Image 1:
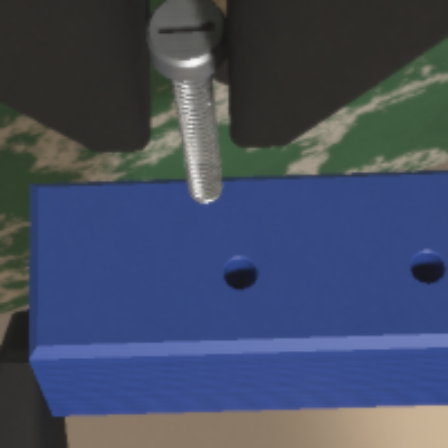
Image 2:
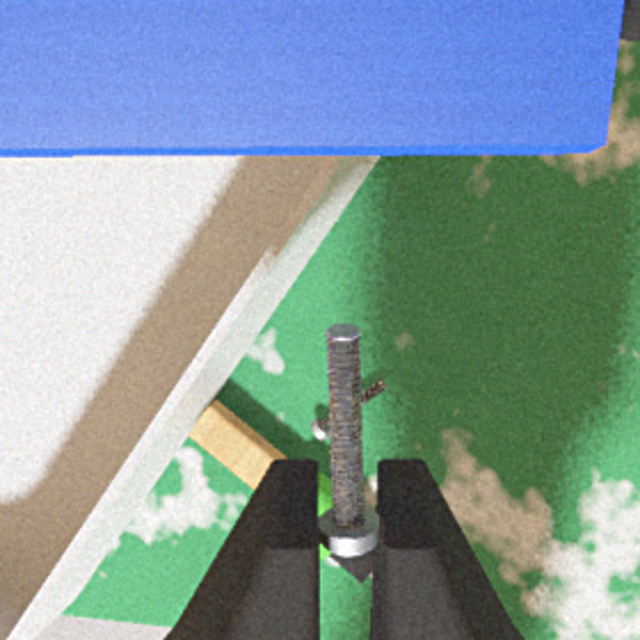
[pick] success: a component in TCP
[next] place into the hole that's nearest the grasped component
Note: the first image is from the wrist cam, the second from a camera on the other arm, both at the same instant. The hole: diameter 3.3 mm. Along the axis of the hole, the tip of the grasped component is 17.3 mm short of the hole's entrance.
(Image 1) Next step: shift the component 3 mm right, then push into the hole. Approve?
Not yet. Tilt the component's back end 2 degrees right, pivoting on its tip. Then make that move, and slide it straight in.
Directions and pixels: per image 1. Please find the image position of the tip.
(205, 188)
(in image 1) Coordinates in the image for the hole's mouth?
(240, 272)
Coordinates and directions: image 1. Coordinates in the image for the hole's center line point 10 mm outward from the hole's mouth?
(240, 224)
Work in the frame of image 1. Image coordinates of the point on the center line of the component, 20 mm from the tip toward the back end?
(188, 42)
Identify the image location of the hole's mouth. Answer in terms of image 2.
(305, 124)
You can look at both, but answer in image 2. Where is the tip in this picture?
(343, 330)
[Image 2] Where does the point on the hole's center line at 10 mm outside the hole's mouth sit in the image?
(306, 246)
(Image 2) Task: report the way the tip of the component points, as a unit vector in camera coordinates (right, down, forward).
[-0.05, -0.84, -0.54]
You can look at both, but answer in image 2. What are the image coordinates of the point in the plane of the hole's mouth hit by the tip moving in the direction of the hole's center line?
(345, 125)
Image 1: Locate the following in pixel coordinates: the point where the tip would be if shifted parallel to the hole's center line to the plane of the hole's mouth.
(209, 277)
